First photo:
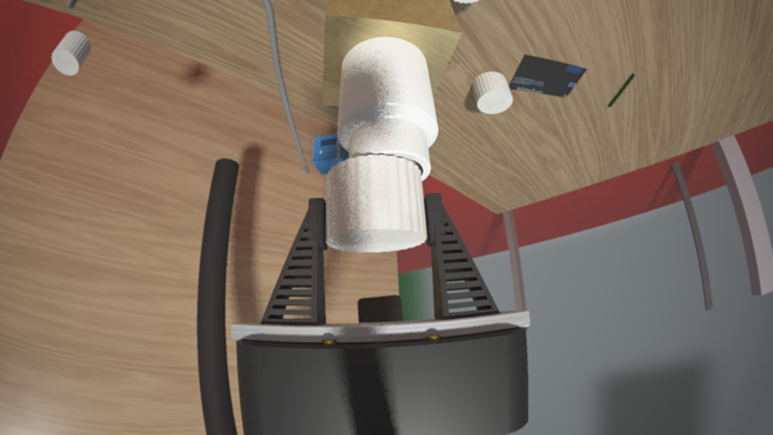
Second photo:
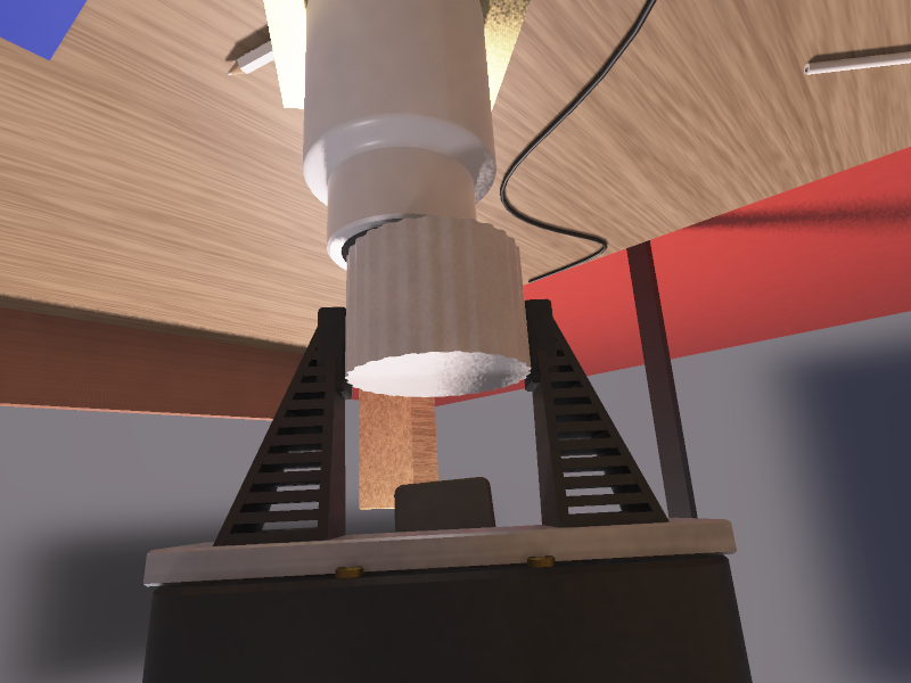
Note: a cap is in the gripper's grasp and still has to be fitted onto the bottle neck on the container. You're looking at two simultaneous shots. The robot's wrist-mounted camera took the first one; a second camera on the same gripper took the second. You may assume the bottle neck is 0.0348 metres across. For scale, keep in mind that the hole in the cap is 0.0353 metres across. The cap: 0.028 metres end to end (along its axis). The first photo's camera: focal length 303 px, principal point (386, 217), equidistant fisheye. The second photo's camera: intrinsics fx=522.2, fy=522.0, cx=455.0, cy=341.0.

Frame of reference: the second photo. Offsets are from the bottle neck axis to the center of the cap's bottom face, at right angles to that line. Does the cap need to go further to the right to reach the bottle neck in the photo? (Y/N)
N
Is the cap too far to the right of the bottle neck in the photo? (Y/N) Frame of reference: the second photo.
Y
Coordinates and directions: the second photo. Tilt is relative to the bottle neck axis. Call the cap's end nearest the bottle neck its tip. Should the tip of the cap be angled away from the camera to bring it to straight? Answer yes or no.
no
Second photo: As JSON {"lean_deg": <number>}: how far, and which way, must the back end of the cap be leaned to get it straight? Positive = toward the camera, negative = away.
{"lean_deg": -2.2}
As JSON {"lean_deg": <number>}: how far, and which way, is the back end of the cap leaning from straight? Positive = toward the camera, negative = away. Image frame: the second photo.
{"lean_deg": 2.2}
